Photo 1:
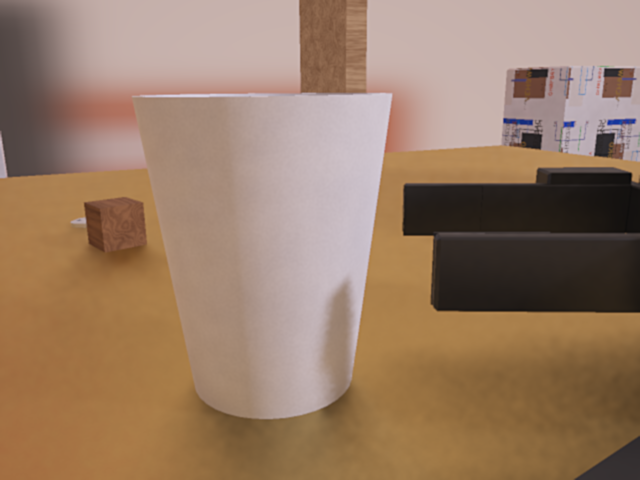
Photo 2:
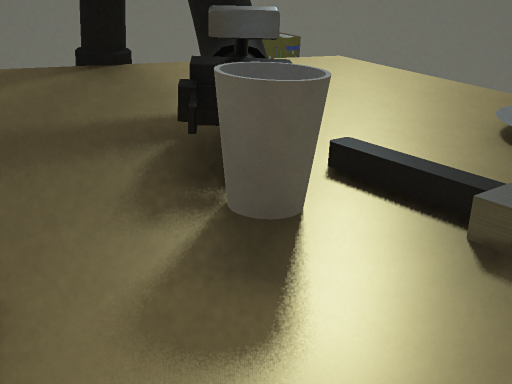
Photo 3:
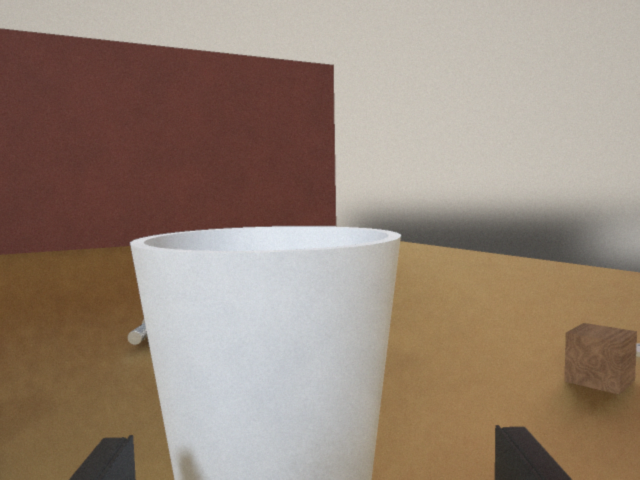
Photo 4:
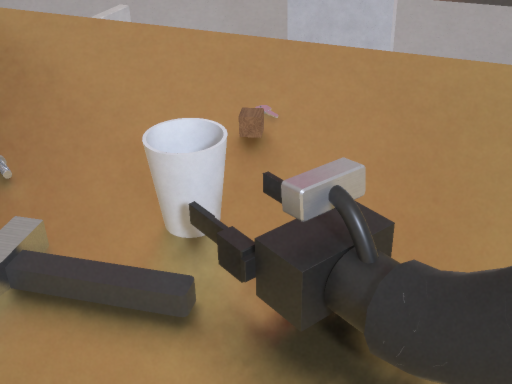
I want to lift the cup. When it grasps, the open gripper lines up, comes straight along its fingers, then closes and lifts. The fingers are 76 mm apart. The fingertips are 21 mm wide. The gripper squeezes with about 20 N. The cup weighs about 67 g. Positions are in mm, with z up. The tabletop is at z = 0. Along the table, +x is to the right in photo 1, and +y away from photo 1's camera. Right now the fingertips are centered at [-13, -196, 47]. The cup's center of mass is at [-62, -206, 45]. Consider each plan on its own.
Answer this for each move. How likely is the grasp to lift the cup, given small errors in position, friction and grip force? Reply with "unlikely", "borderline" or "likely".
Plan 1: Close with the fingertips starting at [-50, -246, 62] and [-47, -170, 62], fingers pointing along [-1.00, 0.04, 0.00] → borderline
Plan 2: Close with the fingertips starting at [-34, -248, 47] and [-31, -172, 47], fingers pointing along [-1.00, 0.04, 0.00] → unlikely
